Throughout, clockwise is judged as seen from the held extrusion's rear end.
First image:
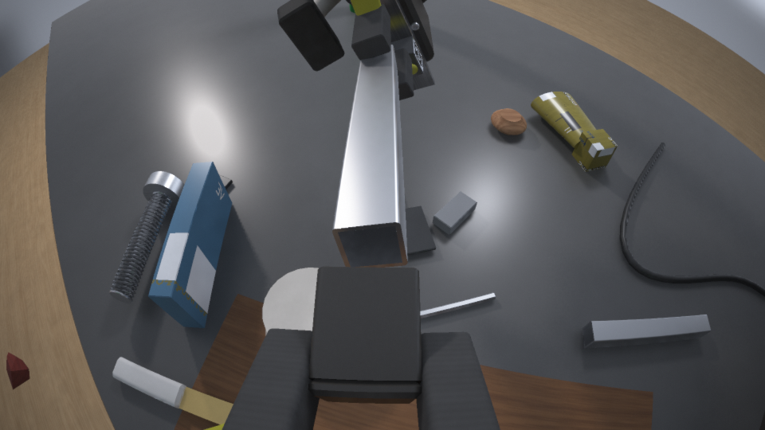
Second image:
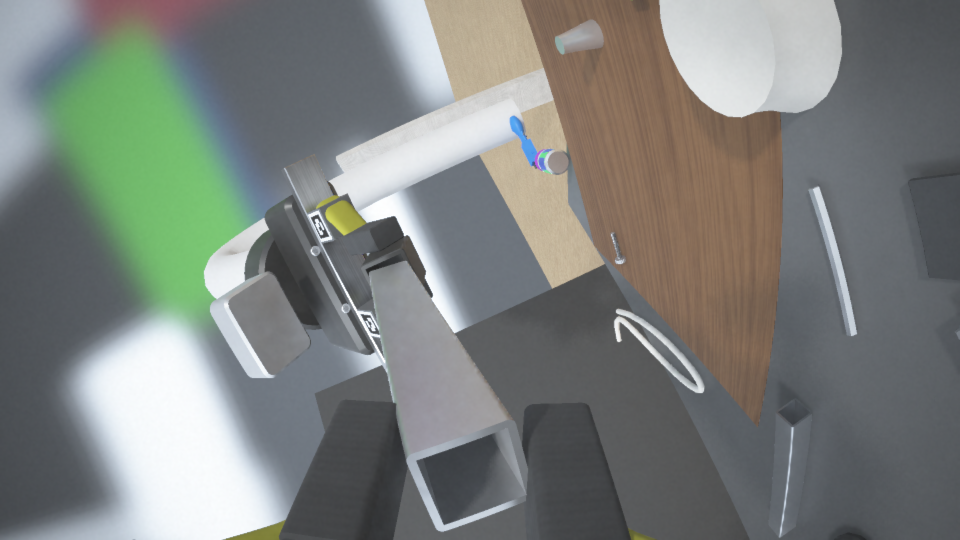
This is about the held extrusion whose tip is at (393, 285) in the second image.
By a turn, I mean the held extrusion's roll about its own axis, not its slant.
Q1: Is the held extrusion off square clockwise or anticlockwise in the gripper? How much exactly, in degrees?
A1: 15 degrees anticlockwise

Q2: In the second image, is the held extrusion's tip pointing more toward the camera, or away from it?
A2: Away

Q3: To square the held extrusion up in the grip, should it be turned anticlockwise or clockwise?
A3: Clockwise
